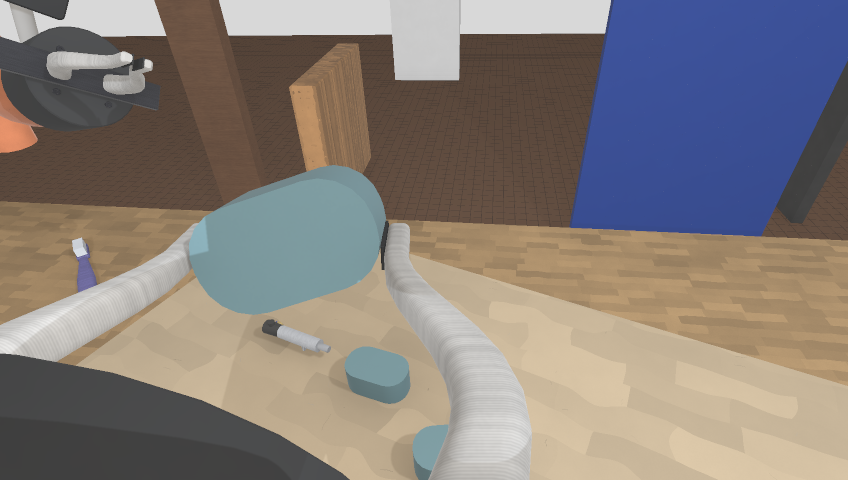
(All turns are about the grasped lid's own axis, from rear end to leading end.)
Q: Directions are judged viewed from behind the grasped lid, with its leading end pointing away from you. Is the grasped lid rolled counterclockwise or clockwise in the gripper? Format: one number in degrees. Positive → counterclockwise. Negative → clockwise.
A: 18
